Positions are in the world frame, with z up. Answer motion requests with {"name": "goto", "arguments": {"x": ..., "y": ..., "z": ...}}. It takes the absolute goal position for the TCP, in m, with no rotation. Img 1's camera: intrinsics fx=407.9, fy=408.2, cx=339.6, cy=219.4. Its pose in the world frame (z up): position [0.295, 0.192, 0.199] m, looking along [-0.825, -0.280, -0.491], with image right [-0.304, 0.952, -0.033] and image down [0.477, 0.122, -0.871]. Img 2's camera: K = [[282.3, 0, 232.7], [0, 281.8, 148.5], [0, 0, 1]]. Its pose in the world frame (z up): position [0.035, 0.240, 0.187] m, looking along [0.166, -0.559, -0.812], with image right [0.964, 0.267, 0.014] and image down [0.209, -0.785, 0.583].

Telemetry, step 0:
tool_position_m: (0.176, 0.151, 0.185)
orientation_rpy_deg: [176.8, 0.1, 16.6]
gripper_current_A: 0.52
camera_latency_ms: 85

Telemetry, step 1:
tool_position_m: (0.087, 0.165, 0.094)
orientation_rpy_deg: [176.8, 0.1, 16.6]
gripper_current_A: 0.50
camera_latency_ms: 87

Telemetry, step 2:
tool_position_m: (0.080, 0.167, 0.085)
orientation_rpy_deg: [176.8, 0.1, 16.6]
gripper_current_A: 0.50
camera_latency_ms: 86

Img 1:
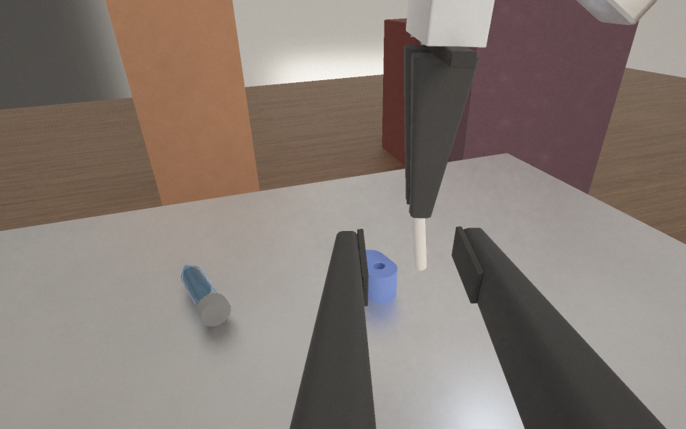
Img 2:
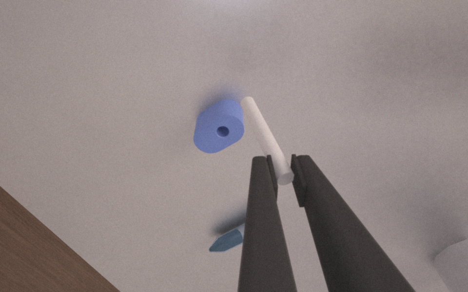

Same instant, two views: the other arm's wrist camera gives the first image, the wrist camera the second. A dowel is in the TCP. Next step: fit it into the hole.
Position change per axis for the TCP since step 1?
(-0.007, 0.002, -0.009)
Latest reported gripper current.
0.50 A
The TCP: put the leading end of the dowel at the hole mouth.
{"name": "goto", "arguments": {"x": 0.073, "y": 0.137, "z": 0.074}}
